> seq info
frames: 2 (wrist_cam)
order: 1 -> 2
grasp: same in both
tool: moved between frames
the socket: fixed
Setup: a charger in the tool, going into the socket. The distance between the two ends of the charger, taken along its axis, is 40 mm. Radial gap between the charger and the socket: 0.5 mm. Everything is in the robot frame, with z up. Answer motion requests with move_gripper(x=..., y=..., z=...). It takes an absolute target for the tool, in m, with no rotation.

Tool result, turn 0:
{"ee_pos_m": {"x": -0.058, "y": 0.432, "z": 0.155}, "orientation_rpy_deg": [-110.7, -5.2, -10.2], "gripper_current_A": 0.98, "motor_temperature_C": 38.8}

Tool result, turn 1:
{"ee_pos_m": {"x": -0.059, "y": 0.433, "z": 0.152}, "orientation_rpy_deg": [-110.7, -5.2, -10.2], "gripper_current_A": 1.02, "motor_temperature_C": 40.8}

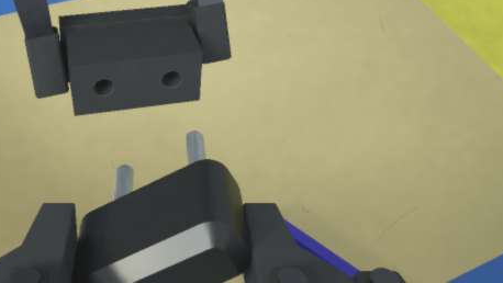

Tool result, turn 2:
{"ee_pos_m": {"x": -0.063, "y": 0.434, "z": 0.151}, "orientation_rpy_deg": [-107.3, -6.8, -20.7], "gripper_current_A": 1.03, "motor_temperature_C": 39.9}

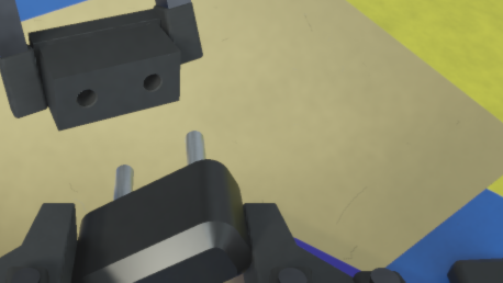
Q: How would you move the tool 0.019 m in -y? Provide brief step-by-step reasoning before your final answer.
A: Now at {"x": -0.063, "y": 0.434, "z": 0.151}
Move by {"x": 0.000, "y": -0.019, "z": 0.000}
x: -0.063 + 0.000 = -0.063
y: 0.434 - 0.019 = 0.415
z: 0.151 + 0.000 = 0.151
Answer: move_gripper(x=-0.063, y=0.415, z=0.151)
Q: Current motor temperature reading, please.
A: 39.9 C
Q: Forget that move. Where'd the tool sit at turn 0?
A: {"x": -0.058, "y": 0.432, "z": 0.155}
